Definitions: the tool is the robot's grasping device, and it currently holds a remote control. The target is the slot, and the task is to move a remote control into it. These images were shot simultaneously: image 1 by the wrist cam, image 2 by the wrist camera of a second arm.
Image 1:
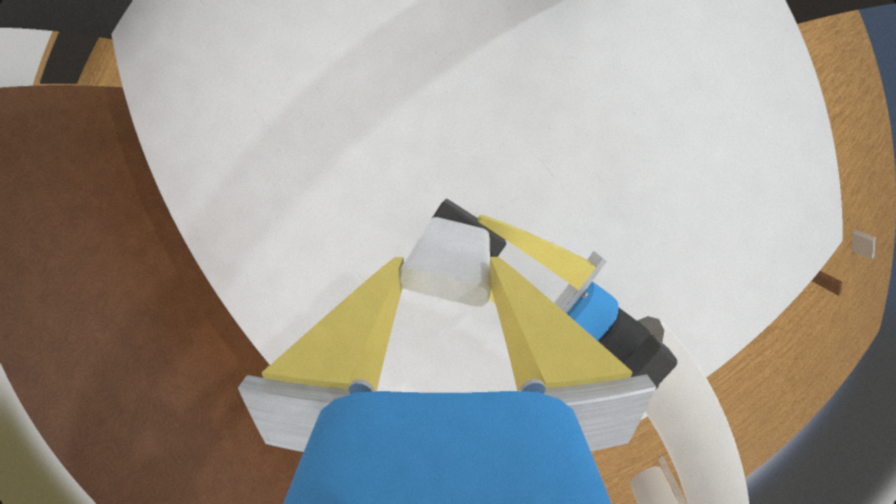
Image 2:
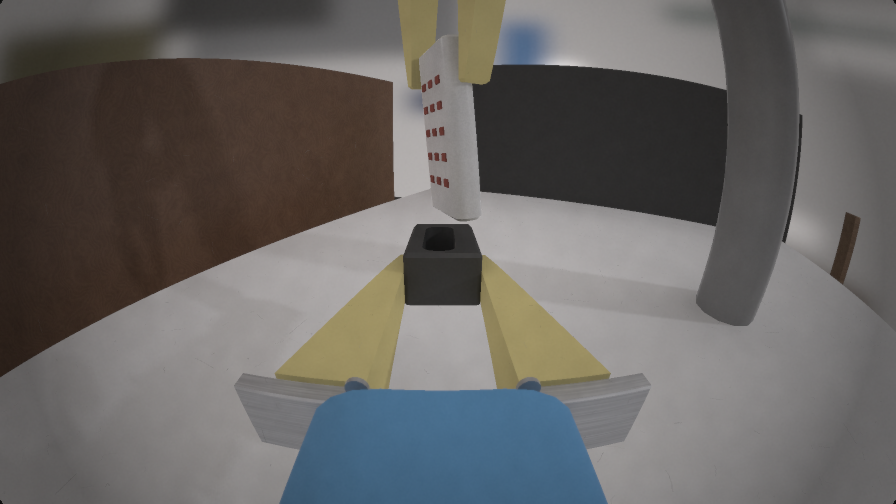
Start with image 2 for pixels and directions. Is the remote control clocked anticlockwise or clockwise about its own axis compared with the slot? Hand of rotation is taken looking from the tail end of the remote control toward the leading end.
anticlockwise
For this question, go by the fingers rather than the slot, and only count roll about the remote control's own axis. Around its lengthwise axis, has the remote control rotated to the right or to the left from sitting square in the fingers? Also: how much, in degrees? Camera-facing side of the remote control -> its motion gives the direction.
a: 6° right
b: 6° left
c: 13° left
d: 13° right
c
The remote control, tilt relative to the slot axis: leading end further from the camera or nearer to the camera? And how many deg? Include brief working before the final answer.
If it were straight, the remote control would be seen about 79° from end-on
It's seen about 77° from end-on
Its tail end leans 79 - 77 = 2° nearer to the camera, so its leading end points further from the camera
So: 2° further
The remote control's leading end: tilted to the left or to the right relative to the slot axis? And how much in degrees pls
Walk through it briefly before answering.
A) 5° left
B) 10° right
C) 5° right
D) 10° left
Leading end at (455, 212)
50 mm back along its center line: (446, 113)
If it were straight, that would be at (456, 113)
The difference has a component of 9.4 px to the left
At about 2.06 px/mm, that's 9.4 / 2.06 = 4.6 mm
Its tail end leans asin(4.6 / 50) = 5° that way, so its leading end points to the right
So: C
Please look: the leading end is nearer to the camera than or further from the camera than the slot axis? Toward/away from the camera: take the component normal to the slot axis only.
further
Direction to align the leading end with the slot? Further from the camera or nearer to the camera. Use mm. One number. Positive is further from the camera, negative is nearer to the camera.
-9.4
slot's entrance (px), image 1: (464, 244)
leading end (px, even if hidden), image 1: (458, 231)
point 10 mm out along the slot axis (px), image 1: (463, 247)
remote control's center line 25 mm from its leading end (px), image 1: (455, 243)
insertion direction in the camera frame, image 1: [0.10, -0.27, 0.96]
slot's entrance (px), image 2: (439, 237)
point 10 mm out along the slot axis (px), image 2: (439, 217)
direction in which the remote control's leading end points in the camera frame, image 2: [0.08, 0.93, 0.35]
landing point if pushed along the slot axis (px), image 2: (454, 232)
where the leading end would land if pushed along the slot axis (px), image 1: (459, 228)
